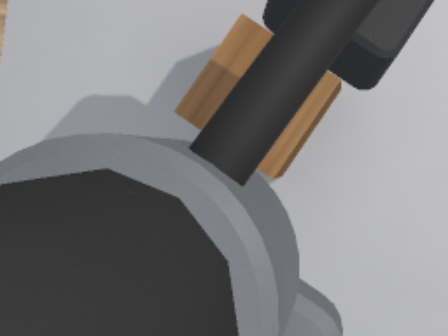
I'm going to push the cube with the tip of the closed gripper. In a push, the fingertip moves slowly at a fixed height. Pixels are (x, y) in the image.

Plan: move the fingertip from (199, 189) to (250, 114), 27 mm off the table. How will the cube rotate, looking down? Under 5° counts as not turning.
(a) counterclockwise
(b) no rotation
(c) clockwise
b
